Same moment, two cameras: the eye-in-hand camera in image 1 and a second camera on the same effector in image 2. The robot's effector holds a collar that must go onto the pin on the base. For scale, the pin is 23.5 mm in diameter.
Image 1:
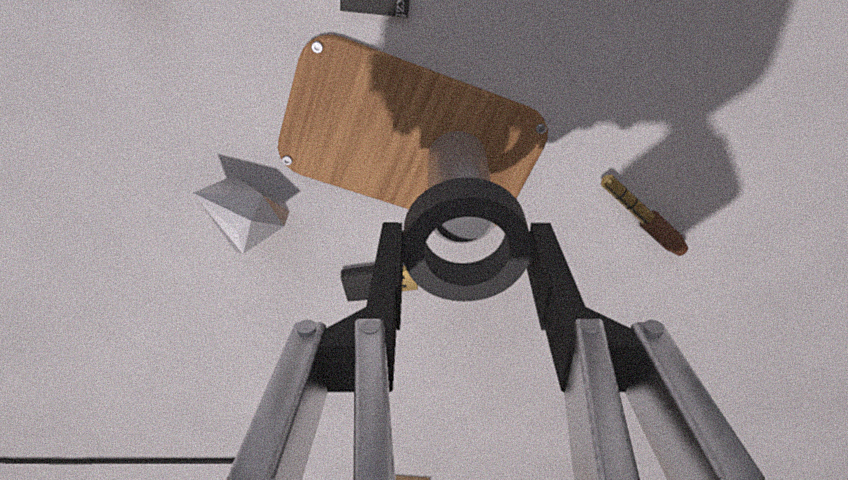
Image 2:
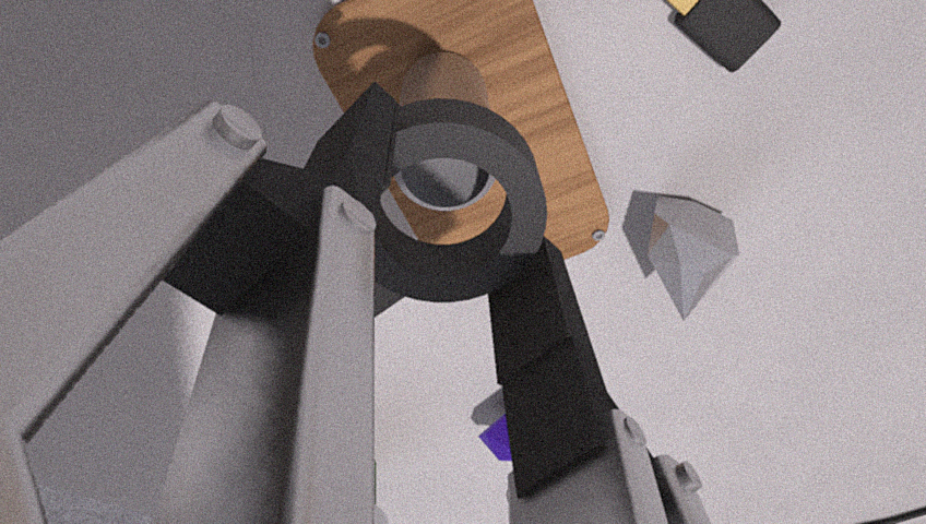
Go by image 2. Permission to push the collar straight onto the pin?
Yes. It's lined up and straight, so slide it straight on.
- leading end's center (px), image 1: x=464, y=230
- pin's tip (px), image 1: x=463, y=218
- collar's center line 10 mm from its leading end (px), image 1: x=466, y=248
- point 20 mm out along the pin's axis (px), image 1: x=466, y=254
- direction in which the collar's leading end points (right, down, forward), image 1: [0.00, -0.58, 0.82]
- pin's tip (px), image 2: x=445, y=168
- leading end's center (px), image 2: x=442, y=191
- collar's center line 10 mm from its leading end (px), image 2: x=443, y=215
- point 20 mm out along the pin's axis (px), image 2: x=447, y=216
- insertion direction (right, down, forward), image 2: [-0.03, -0.58, 0.82]
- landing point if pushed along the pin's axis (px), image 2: x=442, y=171
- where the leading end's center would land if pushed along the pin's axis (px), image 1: x=463, y=216
